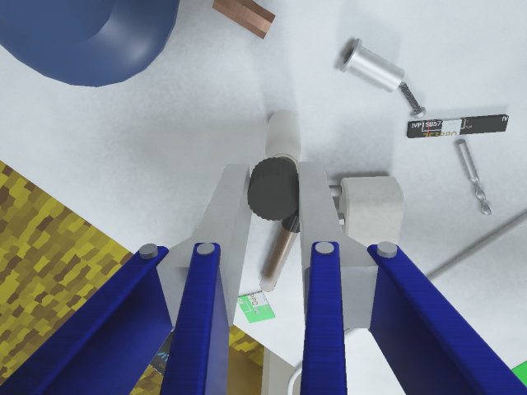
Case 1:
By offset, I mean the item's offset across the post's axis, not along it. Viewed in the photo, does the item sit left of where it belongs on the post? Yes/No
Yes
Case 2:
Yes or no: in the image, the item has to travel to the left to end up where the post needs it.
No
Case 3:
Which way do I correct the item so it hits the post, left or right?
right
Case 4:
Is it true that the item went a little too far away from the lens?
No
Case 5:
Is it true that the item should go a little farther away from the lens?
Yes
